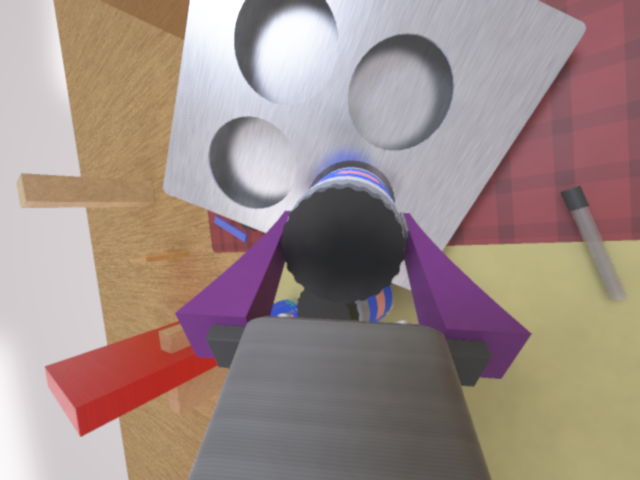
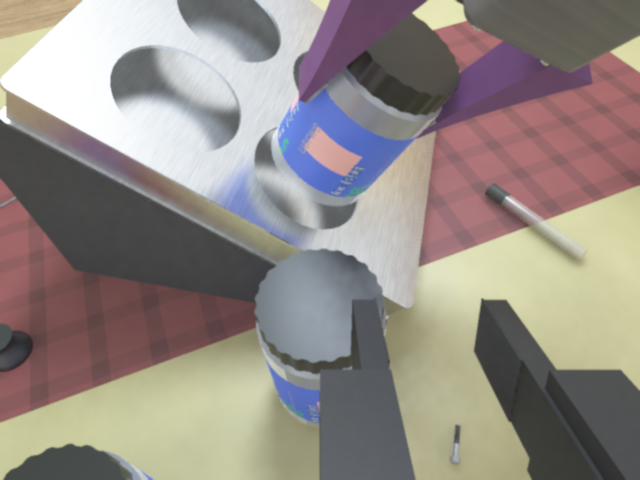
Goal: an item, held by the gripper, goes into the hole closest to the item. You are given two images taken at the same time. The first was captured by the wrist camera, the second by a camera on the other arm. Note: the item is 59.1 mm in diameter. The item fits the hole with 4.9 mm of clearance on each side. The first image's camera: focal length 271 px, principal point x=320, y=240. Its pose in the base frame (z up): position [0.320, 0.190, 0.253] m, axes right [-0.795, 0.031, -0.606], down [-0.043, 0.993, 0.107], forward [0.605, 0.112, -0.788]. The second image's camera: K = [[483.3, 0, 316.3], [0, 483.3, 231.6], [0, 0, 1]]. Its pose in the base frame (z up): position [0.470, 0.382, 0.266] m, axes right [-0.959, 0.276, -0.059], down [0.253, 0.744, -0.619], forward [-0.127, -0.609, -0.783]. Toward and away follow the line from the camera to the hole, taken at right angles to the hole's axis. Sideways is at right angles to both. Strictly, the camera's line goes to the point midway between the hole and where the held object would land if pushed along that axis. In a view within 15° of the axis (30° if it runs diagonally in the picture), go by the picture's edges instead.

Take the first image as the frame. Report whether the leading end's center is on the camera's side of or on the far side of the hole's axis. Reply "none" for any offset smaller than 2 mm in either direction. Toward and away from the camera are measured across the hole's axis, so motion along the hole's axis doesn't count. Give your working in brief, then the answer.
The first image: leading end at x=350, y=208, hole at x=350, y=206
The second image: leading end at x=319, y=163, hole at x=309, y=175
Let g be the gap along the axis, d the offset away from the first image's camera, and s the offset to the right in the first image
s ≈ 0.1 mm
In the first image it looks 1.7 mm out along the axis: 0.27 g + 0.96 d = 1.7
In the second image it looks 8.6 mm out along the axis: 0.71 g - 0.51 d + 0.48 s = 8.6
Solving: g = 11.1 mm, d = -1.3 mm
So: none
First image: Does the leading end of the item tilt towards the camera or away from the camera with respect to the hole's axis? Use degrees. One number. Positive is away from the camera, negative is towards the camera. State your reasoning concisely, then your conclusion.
If it were straight, the item would be seen about 16° from end-on
It's seen about 13° from end-on
Its tail end leans 16 - 13 = 3° towards the camera, so its leading end points away from the camera
So: 3
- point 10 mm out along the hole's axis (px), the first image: x=350, y=209
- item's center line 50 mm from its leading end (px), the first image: x=345, y=227
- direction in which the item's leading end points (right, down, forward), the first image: [0.15, -0.33, 0.93]
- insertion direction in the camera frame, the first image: [0.10, -0.39, 0.92]
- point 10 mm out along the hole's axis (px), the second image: x=318, y=166
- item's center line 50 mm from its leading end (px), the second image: x=366, y=101
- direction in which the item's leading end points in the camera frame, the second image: [-0.45, 0.49, 0.75]
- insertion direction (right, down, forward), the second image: [-0.50, 0.43, 0.75]
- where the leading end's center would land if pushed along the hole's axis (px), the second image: x=309, y=173
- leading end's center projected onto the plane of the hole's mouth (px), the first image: x=350, y=204
